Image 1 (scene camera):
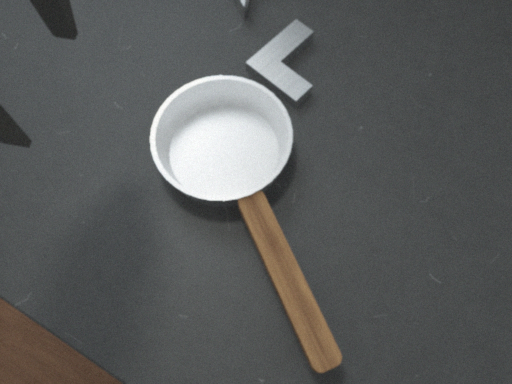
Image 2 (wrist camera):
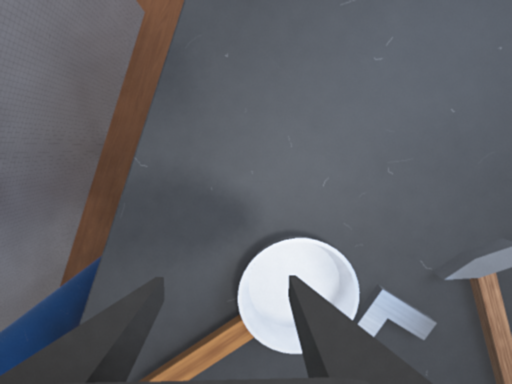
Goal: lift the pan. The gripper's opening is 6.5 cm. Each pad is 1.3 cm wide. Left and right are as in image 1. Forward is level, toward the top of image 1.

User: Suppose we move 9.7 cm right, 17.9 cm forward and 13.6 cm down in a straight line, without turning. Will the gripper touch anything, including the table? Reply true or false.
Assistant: false
